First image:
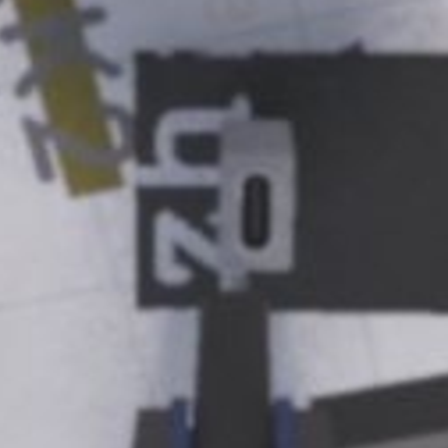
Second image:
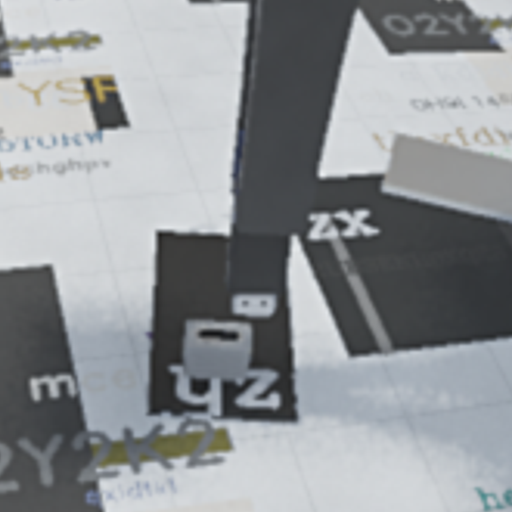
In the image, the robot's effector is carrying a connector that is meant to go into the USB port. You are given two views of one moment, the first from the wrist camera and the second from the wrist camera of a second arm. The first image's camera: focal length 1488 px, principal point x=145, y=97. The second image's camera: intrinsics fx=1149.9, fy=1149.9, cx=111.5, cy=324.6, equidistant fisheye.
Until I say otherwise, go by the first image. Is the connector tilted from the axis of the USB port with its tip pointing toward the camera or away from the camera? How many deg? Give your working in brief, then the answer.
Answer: If it were straight, the connector would be seen about 29° from end-on
It's seen about 28° from end-on
Its back end leans 29 - 28 = 1° toward the camera, so its tip points away from the camera
So: away, 1°

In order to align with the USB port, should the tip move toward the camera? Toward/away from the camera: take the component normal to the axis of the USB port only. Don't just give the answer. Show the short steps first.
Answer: The first image: tip at x=234, y=308, USB port at x=256, y=212
The second image: tip at x=253, y=310, USB port at x=218, y=335
Let g be the gap along the axis, d the offset away from the first image's camera, and s the offset to the right in the first image
s ≈ -2.6 mm
In the first image it looks 9.4 mm out along the axis: 0.44 g + 0.9 d + 0.02 s = 9.4
In the second image it looks 5.7 mm out along the axis: 0.71 g + 0.11 d + 0.7 s = 5.7
Solving: g = 9.7 mm, d = 5.8 mm
So: yes

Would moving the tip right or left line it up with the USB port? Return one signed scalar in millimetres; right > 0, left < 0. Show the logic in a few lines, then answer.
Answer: Tip at x=234, y=308, USB port at x=256, y=212
Gap along the axis ≈ 9.7 mm
Pushed straight in, it lands at x=233, y=263
Its miss has a component of 24.7 px left
Scale that way ≈ 9.51 px/mm
Offset = 24.7 / 9.51 = 2.6 mm
So: 2.6
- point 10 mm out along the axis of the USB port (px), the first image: x=258, y=257
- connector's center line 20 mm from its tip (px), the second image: x=261, y=235
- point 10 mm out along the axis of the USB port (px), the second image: x=223, y=300
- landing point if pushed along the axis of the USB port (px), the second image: x=247, y=344
